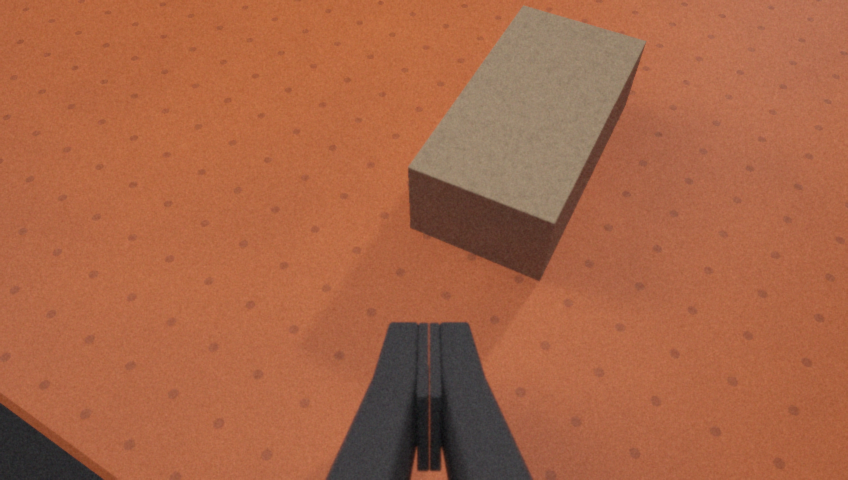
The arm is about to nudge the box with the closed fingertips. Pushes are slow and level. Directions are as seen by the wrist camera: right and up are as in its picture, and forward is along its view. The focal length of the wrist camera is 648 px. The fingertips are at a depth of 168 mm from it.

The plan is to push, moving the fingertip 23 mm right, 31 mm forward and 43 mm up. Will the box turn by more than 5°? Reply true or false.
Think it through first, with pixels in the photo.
The push goes from (429, 355) to (501, 196).
In the photo, it goes mostly up.
The center of mass is at (530, 132).
The push's line passes through the center of mass.
Pushing up, through the center of mass, slides it with almost no turn.
Answer: false
